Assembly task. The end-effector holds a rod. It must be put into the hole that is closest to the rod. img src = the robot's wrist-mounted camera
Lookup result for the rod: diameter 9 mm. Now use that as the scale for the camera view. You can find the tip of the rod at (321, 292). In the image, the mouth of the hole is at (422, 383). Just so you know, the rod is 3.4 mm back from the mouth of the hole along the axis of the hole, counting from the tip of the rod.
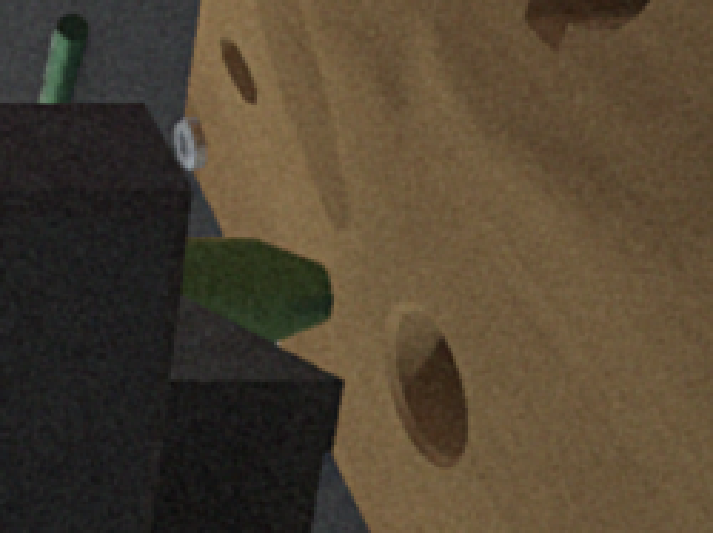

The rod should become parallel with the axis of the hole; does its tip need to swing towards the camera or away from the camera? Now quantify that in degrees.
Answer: 0 degrees
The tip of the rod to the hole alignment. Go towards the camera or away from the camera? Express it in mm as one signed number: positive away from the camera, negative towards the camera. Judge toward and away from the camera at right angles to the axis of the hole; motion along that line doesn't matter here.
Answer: -6.5
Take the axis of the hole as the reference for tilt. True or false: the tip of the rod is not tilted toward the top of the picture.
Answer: True
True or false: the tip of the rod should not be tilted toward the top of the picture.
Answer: False
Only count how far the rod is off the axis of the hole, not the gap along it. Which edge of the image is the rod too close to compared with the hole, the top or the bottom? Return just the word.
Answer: top
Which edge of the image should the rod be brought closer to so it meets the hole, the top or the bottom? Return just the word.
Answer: bottom
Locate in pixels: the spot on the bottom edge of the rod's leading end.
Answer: (324, 323)
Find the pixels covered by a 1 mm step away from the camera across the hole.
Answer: 6.1
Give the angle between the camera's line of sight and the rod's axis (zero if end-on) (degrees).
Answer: 69 degrees
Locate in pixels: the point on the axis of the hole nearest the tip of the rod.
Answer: (378, 388)
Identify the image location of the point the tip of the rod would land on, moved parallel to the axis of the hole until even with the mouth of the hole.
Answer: (361, 287)
